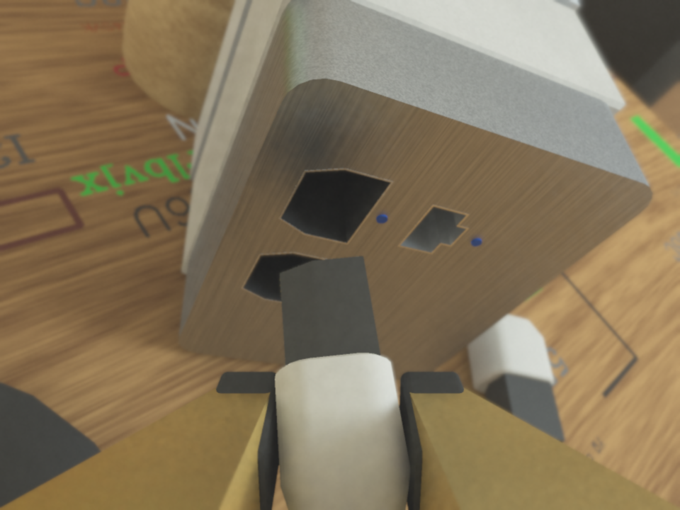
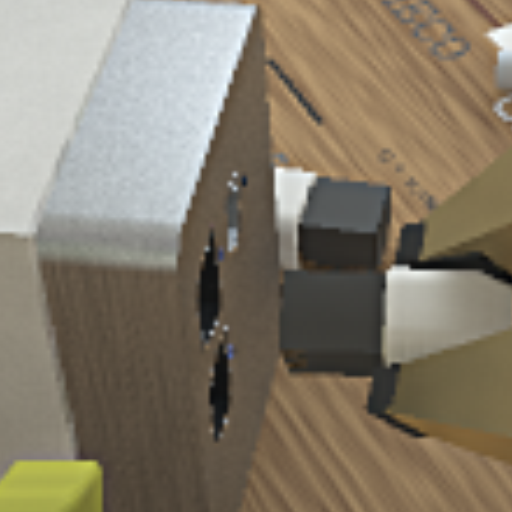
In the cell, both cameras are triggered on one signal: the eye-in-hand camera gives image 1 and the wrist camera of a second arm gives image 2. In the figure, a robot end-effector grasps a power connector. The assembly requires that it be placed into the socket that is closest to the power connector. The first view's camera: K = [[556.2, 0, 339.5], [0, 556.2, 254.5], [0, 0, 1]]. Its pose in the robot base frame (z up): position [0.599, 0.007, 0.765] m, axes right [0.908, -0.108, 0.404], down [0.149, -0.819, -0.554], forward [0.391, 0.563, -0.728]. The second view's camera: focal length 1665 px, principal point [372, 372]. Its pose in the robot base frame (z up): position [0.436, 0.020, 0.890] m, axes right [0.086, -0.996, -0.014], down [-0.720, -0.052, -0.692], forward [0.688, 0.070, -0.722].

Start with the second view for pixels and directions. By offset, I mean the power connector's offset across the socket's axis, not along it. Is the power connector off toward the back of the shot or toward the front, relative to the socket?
Toward the back

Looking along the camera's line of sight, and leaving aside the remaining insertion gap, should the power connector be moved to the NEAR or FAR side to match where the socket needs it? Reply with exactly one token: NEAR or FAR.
NEAR

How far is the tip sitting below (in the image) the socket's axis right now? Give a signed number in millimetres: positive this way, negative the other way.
4.1

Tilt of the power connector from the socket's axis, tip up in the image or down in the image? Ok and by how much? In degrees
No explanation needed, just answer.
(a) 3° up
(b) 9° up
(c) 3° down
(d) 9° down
c

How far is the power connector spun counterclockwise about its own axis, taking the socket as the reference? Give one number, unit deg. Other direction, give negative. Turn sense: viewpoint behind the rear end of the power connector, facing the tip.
24
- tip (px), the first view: [322, 288]
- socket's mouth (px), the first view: [331, 205]
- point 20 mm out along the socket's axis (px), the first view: [337, 308]
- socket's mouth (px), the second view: [208, 294]
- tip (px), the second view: [287, 325]
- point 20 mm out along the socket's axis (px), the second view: [328, 304]
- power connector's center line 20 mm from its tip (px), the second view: [406, 329]
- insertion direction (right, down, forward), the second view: [-0.99, -0.09, 0.11]
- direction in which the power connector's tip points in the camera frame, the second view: [-0.99, -0.03, 0.10]
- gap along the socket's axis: 12.7 mm
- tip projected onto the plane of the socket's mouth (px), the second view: [212, 318]
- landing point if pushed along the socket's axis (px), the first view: [319, 227]

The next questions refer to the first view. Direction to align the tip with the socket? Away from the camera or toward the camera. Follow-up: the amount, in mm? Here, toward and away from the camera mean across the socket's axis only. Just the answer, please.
5.8 mm toward

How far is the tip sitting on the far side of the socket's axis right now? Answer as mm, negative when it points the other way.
5.8
